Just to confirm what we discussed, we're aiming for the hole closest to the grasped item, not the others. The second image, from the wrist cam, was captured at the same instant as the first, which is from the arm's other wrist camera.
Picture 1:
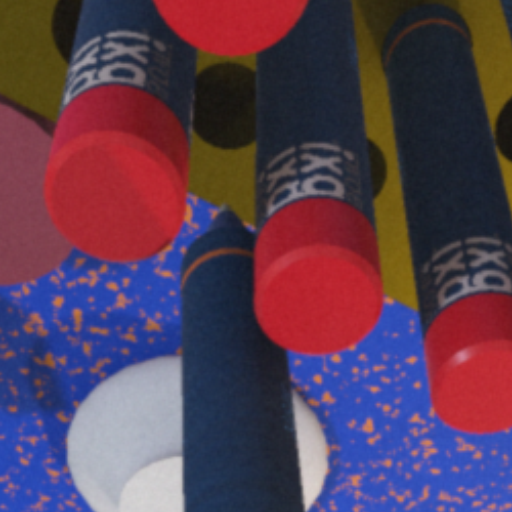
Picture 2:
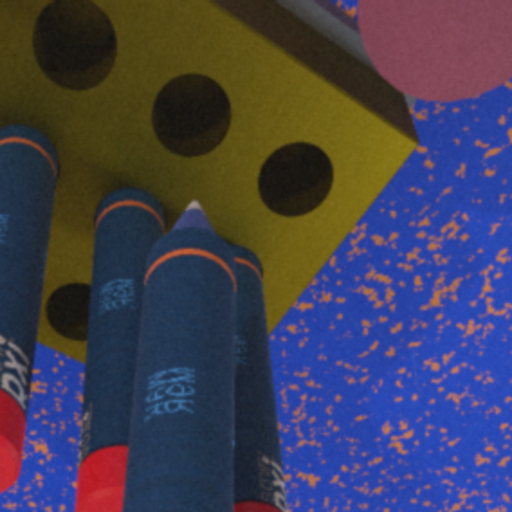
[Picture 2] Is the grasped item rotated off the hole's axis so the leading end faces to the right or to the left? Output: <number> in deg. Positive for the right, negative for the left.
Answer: 3
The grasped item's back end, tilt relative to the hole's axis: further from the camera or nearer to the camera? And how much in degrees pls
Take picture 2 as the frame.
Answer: Further, 2°
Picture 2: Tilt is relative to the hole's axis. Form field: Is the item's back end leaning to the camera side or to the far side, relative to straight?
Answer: The back end leans 2° to the far side.
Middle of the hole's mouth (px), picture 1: (228, 107)
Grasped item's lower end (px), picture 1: (225, 208)
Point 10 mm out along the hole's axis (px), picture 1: (227, 132)
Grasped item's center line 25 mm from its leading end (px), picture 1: (230, 283)
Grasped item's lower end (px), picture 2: (194, 204)
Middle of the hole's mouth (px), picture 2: (191, 116)
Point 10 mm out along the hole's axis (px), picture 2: (192, 138)
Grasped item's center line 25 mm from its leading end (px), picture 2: (190, 279)
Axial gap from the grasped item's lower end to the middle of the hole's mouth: 38 mm
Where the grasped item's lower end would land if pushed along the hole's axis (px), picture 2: (191, 117)
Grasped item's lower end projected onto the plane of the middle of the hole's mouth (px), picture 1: (229, 106)
